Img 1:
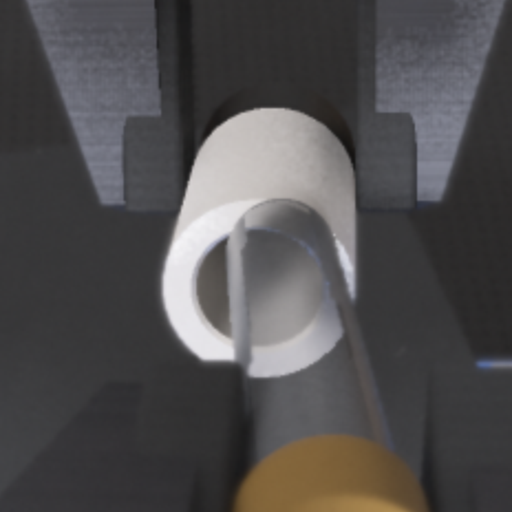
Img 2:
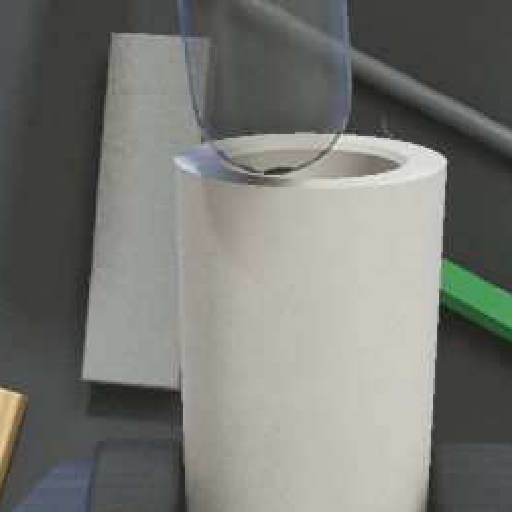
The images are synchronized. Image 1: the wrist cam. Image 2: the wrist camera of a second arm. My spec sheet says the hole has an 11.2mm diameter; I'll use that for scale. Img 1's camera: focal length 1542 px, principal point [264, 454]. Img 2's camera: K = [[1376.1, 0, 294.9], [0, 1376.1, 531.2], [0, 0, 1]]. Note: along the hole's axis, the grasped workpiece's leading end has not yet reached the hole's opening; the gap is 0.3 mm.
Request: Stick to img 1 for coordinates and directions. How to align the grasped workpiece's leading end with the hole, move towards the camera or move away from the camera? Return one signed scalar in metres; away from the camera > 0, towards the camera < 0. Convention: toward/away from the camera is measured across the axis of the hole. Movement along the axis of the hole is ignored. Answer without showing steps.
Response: 0.0054
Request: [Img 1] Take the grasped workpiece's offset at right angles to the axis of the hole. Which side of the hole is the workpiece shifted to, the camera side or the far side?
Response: The camera side, 5.4 mm.
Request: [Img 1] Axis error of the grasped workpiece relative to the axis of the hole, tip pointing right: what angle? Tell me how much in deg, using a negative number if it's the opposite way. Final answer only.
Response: -6
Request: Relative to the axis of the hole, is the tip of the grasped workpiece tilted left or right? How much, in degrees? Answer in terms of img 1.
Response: left, 6°
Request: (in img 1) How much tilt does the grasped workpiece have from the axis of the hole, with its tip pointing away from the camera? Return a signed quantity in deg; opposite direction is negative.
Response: 3
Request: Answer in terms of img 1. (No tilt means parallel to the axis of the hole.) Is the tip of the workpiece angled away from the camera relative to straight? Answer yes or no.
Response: yes
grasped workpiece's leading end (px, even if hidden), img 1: [278, 236]
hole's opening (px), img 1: [258, 291]
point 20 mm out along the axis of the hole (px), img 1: [244, 395]
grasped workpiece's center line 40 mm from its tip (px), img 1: [315, 442]
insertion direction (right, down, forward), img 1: [0.05, -0.49, 0.87]
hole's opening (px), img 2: [310, 158]
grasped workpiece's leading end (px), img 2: [279, 171]
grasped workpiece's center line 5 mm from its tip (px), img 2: [270, 84]
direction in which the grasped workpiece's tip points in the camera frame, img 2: [0.10, 0.87, 0.48]
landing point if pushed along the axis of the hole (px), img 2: [279, 175]
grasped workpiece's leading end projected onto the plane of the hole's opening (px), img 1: [278, 235]
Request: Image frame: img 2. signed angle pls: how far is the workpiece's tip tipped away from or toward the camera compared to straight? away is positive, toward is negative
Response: +2°
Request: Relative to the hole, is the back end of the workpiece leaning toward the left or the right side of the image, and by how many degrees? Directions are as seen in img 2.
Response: Toward the left side, 6 degrees
